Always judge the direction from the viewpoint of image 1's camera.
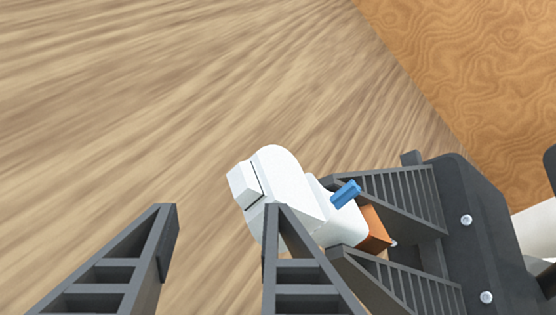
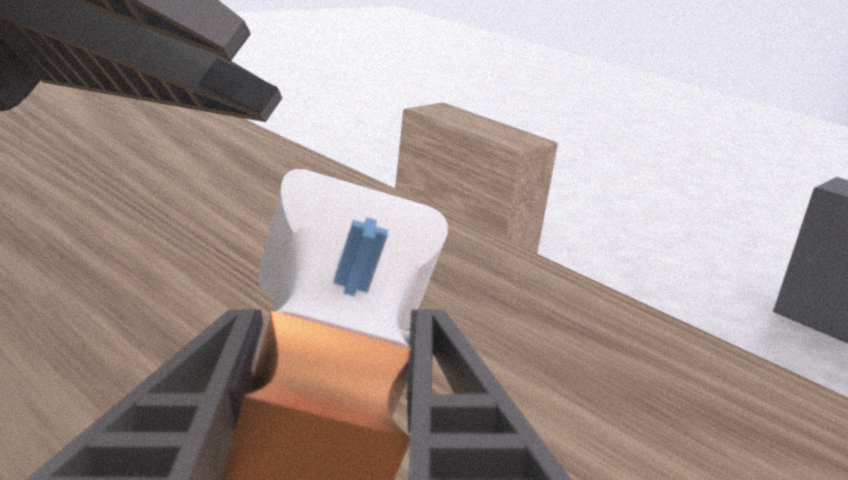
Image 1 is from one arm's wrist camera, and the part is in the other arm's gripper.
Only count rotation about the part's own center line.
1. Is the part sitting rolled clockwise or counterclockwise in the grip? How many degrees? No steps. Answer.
Counterclockwise, 19°
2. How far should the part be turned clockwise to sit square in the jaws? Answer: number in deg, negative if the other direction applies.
+19
